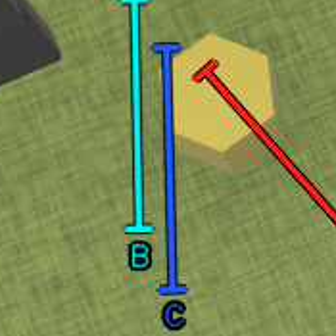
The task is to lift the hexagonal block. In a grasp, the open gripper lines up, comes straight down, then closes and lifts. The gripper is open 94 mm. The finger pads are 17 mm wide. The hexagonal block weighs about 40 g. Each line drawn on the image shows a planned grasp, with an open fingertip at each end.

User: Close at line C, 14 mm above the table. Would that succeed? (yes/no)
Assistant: no
